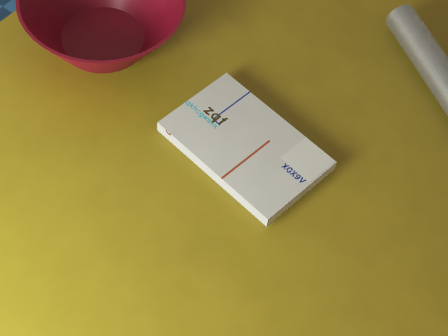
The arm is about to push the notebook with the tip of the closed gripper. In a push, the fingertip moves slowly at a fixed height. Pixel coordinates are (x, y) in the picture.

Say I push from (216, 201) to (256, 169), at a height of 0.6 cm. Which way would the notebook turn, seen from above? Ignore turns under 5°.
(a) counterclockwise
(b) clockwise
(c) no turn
a
